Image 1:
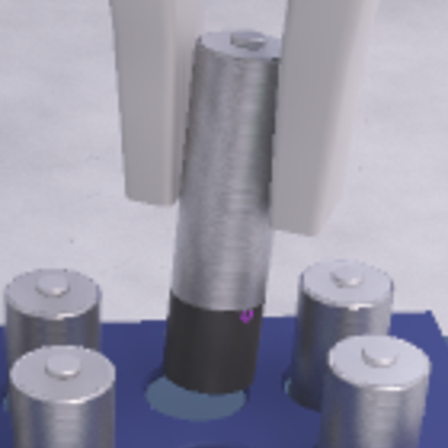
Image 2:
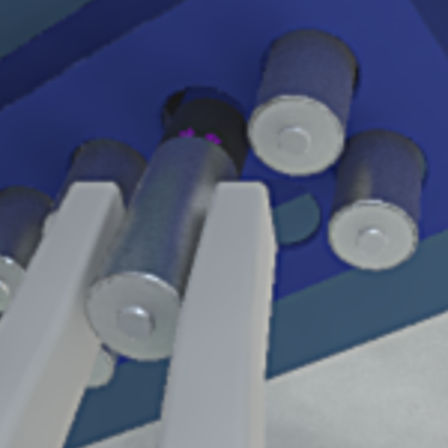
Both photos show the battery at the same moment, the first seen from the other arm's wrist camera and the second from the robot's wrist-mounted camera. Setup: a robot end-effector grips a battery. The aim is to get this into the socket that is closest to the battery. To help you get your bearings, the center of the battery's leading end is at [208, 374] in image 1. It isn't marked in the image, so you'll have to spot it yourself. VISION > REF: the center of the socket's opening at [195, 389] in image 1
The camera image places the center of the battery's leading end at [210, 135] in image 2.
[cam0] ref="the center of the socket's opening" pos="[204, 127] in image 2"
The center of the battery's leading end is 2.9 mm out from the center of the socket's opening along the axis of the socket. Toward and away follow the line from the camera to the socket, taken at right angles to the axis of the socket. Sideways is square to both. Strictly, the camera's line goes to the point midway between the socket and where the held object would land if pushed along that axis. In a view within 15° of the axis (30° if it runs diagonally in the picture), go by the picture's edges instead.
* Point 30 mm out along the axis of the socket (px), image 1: [205, 212]
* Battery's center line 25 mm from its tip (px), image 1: [226, 219]
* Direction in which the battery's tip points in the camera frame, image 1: [-0.09, 0.83, 0.55]
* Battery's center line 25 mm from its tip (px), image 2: [177, 214]
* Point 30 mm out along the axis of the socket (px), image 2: [164, 242]
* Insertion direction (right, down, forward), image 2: [-0.01, -0.60, 0.80]
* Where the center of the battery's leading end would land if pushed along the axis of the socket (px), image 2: [213, 125]
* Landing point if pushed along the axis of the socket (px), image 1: [207, 390]
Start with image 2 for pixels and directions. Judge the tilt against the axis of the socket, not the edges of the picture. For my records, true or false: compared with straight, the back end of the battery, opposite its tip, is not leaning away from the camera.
True
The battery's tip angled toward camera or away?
away
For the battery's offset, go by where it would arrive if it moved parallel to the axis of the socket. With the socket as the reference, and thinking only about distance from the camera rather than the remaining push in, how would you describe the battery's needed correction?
Further from the camera
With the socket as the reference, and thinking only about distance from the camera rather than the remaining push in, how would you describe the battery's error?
Closer to the camera than the target
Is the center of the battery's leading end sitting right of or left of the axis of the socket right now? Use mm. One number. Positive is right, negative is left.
1.3
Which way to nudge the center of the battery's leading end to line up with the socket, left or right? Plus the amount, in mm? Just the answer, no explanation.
1.3 mm left
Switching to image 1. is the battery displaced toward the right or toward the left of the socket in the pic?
toward the right
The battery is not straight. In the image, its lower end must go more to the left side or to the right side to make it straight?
right
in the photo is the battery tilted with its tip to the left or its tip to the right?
left
